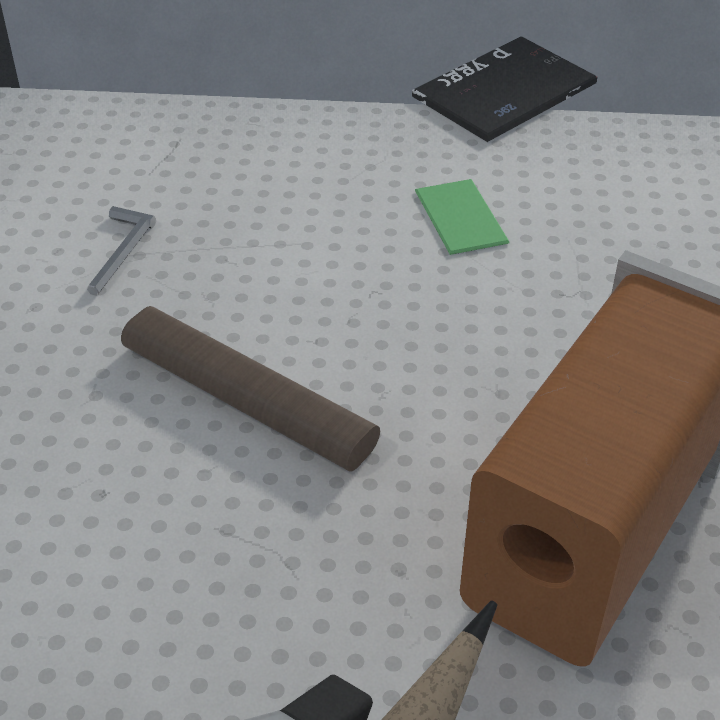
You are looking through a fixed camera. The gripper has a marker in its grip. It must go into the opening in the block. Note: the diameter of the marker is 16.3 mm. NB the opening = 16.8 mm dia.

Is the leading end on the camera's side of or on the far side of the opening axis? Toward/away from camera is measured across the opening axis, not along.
camera's side
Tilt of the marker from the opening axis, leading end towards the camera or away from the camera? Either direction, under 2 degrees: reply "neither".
towards
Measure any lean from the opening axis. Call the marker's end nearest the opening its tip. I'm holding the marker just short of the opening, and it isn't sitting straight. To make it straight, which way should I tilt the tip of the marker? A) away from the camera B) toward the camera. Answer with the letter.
A
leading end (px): (493, 603)
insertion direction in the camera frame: [0.55, -0.59, 0.59]
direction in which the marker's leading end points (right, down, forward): [0.54, -0.70, 0.47]
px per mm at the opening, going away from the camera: 2.7
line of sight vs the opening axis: 55.7 degrees
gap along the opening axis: 22.1 mm
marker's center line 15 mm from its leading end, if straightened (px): (455, 660)
